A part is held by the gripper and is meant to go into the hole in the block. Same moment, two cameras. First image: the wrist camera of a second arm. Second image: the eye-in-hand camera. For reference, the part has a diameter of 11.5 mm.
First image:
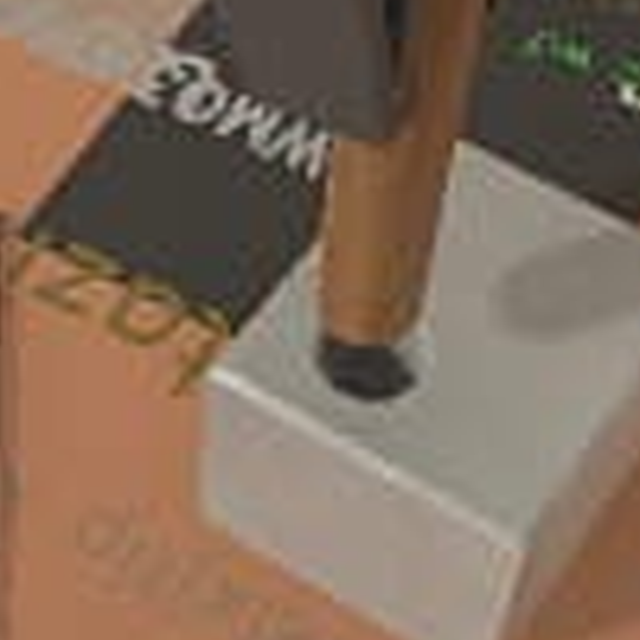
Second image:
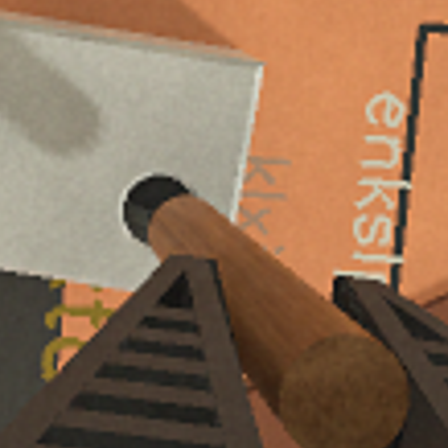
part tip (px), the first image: (369,300)
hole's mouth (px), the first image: (372,352)
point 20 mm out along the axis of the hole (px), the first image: (390,243)
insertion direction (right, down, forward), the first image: [0.01, 0.53, 0.85]
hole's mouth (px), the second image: (159,212)
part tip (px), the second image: (185,232)
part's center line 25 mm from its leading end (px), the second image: (218,267)
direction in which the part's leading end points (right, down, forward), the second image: [-0.07, -0.07, 0.99]
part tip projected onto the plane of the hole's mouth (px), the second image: (179,214)
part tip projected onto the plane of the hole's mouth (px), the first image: (358,372)
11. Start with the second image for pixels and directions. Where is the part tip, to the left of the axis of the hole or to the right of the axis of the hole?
right
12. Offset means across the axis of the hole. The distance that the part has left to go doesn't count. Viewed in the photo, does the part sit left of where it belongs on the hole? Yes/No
No
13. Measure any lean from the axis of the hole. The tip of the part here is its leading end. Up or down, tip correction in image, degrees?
Up 2°
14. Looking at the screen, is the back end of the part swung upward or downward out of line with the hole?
upward
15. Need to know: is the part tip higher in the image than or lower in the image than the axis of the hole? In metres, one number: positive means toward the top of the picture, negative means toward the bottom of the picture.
-0.0004
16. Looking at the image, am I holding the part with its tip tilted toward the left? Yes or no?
Yes
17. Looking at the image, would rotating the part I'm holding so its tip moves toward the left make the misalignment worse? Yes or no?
Yes
